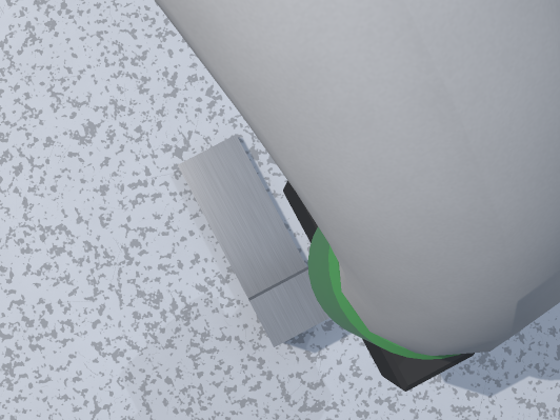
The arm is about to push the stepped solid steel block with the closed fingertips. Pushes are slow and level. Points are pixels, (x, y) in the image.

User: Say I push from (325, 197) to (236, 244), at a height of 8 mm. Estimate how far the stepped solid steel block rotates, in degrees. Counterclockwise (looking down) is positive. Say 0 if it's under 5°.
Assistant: 37
